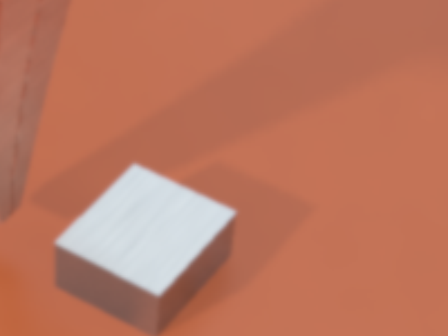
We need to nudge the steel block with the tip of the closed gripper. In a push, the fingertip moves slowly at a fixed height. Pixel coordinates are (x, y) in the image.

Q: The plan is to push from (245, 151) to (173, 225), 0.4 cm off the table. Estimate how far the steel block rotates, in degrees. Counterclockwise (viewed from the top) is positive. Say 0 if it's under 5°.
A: 0
